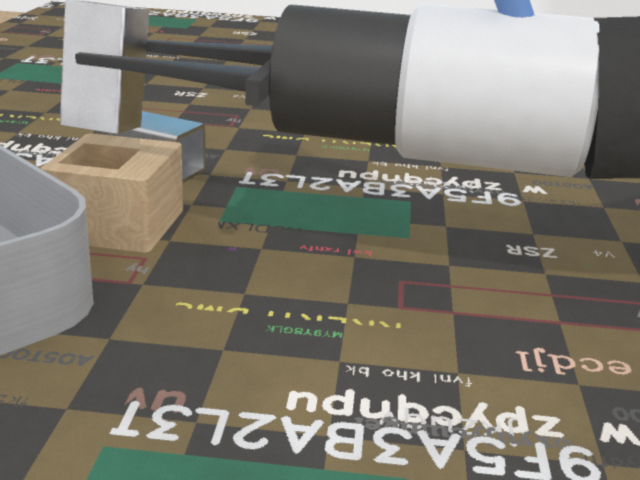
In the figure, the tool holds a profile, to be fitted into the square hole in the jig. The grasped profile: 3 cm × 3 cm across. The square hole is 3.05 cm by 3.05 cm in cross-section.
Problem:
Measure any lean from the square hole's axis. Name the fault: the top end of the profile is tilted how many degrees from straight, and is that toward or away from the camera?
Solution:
9 degrees away from the camera
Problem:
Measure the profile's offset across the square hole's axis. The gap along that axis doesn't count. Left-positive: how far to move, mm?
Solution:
1.5 mm
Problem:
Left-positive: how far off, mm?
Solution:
-1.5 mm
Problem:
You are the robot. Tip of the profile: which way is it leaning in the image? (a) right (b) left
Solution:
b
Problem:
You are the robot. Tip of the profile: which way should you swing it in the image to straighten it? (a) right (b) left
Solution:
a
